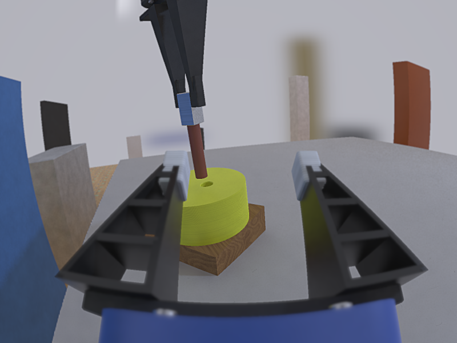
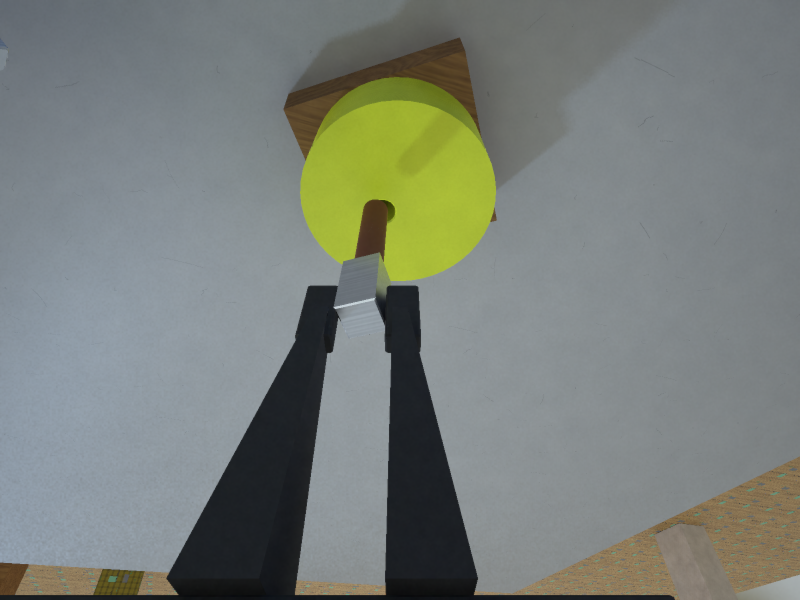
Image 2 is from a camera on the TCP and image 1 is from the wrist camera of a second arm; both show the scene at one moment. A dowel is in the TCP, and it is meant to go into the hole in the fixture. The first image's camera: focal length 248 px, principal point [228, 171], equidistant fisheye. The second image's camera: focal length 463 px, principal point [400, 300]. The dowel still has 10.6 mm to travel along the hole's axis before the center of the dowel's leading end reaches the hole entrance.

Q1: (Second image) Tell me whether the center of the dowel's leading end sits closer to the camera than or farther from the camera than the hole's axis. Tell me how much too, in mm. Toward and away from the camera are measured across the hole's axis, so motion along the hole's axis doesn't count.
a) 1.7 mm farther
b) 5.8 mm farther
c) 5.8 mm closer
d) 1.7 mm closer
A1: c
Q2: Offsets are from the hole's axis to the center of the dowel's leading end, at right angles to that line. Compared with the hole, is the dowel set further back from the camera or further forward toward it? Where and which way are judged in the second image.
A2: Further forward
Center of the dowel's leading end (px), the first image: [201, 176]
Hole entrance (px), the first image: [206, 184]
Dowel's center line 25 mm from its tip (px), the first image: [197, 151]
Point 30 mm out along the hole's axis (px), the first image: [201, 154]
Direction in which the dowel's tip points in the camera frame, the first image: [0.12, 0.92, 0.36]
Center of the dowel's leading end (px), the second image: [375, 210]
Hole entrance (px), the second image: [383, 211]
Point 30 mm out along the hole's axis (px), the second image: [381, 244]
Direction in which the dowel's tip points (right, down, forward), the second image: [0.02, -0.61, 0.79]
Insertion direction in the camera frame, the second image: [0.00, -0.62, 0.78]
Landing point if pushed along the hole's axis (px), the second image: [376, 200]
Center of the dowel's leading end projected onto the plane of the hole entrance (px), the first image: [203, 186]
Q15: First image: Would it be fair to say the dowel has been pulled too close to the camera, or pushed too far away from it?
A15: pulled
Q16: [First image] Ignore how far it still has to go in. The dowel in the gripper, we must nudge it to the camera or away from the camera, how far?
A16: Away from the camera, 5.8 mm.
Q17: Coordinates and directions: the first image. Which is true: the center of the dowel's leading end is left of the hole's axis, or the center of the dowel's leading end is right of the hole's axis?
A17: Left
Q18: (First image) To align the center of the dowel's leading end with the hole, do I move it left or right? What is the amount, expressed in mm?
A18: 3.6 mm right
